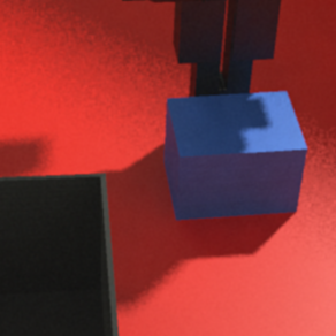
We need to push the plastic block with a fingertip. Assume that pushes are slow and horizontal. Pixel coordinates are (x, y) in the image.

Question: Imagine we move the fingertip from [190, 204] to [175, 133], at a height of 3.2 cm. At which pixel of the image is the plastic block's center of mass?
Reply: [231, 155]

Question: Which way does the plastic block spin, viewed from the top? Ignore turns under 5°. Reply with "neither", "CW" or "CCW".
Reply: CW
